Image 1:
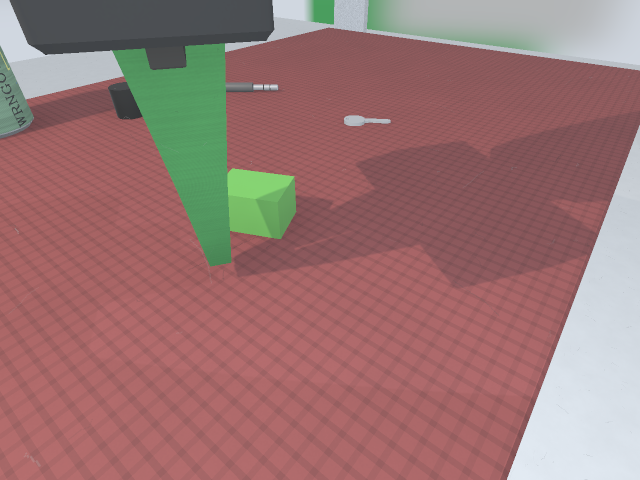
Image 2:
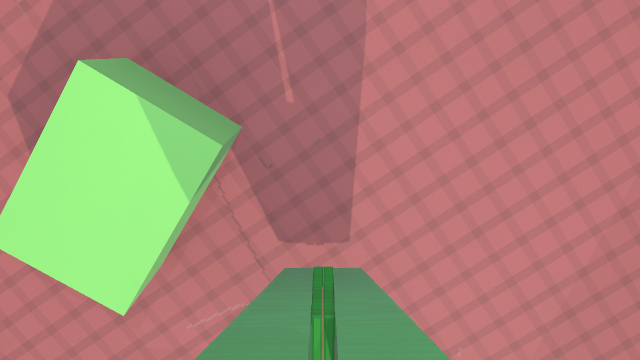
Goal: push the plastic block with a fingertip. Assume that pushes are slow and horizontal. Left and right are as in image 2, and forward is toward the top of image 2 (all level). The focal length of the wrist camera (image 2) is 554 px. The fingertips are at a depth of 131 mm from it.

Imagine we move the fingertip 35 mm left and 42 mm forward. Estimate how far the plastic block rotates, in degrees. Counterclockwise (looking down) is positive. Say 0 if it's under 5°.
51
